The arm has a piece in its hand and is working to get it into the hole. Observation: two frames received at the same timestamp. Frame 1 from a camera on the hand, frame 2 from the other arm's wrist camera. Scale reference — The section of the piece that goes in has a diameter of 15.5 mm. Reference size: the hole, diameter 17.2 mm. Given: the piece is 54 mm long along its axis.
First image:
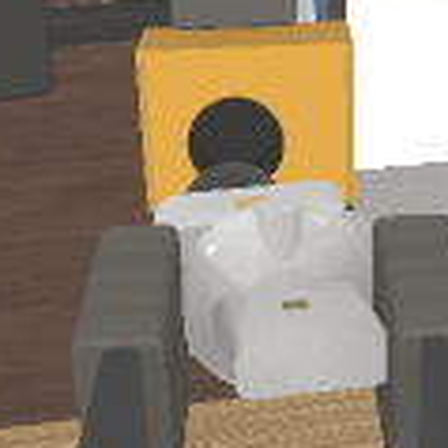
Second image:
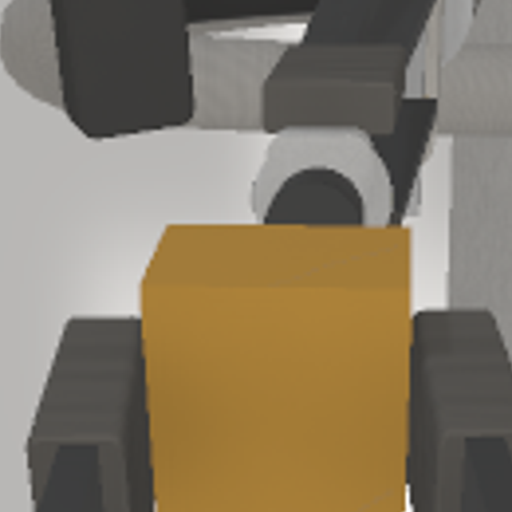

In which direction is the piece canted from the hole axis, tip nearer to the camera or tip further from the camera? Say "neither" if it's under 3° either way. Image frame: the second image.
nearer
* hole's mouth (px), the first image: [235, 144]
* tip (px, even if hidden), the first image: [231, 212]
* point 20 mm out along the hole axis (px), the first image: [233, 179]
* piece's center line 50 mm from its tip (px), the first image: [307, 351]
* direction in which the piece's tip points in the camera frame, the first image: [-0.18, -0.40, 0.90]
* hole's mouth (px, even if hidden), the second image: [307, 345]
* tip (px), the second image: [312, 231]
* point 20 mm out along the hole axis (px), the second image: [317, 284]
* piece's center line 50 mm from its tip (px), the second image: [326, 187]
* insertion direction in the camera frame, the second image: [-0.11, 0.48, -0.87]
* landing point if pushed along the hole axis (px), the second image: [292, 346]
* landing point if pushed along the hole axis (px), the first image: [236, 133]
